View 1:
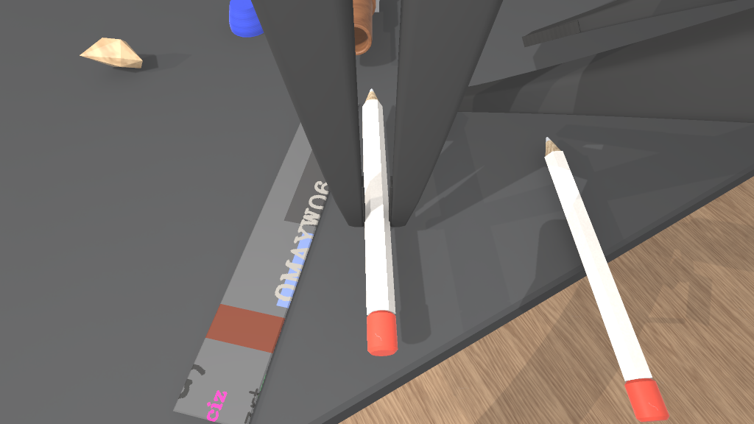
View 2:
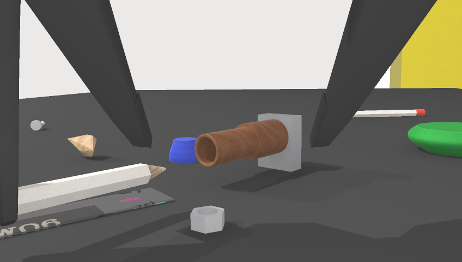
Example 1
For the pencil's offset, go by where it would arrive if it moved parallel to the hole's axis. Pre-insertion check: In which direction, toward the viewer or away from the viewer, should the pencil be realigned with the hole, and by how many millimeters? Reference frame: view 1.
Toward the viewer, 1 mm

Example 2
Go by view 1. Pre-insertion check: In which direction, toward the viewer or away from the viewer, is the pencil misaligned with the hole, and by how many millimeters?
Away from the viewer, 1 mm

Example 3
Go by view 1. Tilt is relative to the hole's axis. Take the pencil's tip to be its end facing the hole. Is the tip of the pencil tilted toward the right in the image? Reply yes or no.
no

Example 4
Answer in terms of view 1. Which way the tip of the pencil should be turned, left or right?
It should be turned to the right.

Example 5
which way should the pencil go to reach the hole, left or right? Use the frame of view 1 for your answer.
left

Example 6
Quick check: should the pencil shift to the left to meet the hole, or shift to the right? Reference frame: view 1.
It should shift to the left.
